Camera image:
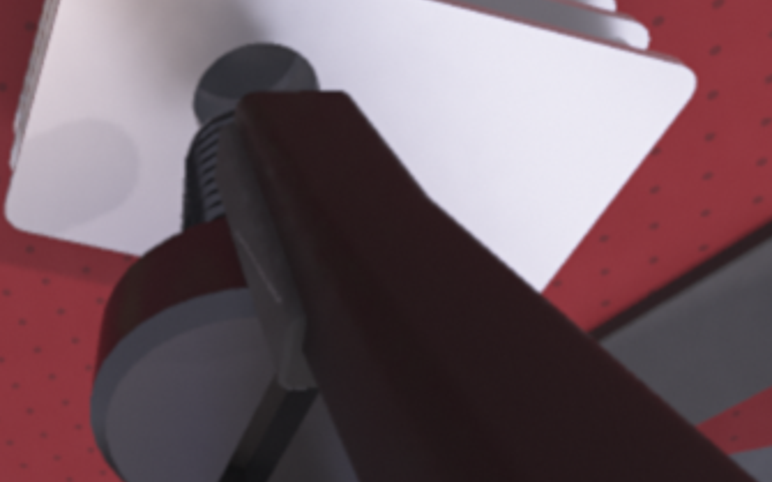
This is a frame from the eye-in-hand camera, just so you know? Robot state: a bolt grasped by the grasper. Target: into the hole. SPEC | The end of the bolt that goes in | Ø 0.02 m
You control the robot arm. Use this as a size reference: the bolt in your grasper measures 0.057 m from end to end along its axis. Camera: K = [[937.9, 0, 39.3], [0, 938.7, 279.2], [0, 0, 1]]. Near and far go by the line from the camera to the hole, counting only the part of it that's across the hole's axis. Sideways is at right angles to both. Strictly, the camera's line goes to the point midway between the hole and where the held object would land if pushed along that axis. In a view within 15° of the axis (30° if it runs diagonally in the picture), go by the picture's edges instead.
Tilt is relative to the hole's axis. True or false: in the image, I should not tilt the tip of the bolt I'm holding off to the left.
False
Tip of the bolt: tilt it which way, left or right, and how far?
5° to the left
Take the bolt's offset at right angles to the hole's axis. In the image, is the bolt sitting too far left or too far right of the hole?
Left
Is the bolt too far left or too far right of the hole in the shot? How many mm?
Left, 3.3 mm
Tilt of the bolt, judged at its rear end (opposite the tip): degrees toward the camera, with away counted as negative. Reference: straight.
3°
